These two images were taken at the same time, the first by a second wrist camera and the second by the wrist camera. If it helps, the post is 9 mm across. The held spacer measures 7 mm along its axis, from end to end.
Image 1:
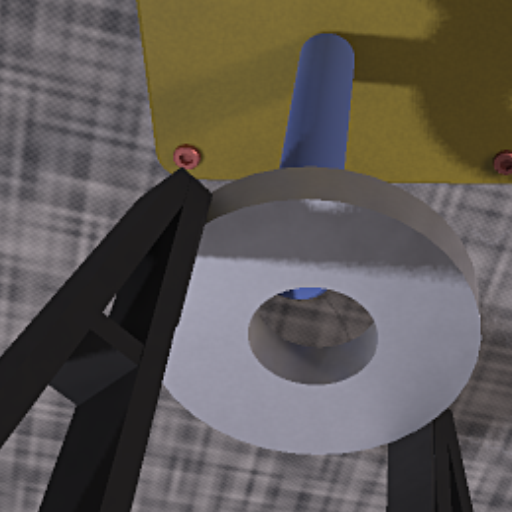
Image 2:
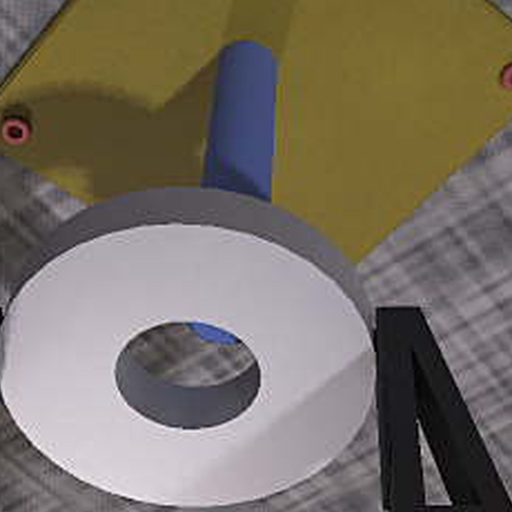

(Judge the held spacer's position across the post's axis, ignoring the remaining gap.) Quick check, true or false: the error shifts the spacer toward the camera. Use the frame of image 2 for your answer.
False
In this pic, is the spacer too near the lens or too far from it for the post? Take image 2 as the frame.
Too far
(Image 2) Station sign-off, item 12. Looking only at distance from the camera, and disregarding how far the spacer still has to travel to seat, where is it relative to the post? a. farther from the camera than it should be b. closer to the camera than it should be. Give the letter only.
a
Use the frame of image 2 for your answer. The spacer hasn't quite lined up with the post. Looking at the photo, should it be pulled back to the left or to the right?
It should be pulled back to the right.
